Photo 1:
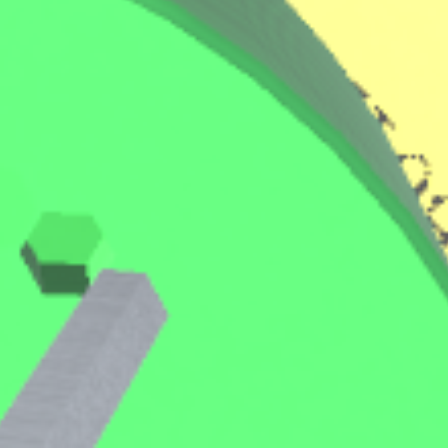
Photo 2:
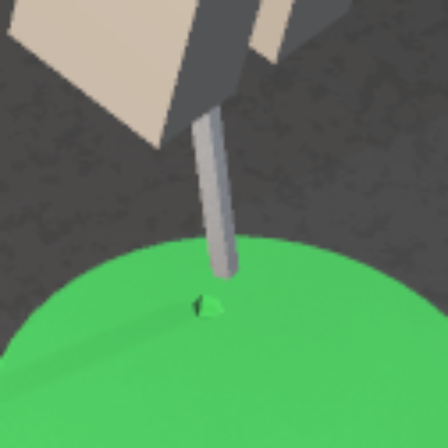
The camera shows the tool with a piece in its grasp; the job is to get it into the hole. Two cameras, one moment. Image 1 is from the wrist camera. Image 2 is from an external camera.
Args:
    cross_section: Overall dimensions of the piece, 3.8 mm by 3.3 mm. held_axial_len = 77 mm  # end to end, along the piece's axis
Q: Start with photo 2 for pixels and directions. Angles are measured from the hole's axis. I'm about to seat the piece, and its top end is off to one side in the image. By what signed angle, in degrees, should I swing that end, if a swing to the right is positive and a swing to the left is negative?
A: 8°
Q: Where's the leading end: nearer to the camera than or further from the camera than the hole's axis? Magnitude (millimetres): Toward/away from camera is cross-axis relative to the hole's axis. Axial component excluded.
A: Further, 1.7 mm
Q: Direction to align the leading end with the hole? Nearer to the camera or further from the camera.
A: Nearer
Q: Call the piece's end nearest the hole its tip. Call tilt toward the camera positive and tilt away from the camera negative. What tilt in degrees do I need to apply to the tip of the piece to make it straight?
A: +11°
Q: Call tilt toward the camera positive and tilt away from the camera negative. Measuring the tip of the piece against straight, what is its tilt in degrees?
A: -11°
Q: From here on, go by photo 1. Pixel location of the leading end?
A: (124, 308)
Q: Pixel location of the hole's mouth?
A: (67, 254)
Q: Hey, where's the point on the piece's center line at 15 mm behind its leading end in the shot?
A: (53, 425)
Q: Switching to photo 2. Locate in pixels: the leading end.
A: (224, 267)
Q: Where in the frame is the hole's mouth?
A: (207, 307)
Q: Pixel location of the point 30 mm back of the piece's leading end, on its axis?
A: (210, 155)
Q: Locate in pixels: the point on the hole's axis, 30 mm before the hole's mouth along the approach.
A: (232, 165)
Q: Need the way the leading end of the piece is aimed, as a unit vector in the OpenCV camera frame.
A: [0.15, 0.53, 0.84]
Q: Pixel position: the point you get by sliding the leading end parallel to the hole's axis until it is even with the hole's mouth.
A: (219, 298)
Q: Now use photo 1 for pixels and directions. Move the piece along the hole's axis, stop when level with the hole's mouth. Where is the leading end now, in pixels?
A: (116, 258)
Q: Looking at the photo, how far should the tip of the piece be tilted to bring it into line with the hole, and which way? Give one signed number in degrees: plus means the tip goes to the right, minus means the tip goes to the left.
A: -13°
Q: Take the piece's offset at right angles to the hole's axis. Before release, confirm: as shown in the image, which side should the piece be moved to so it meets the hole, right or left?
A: Left
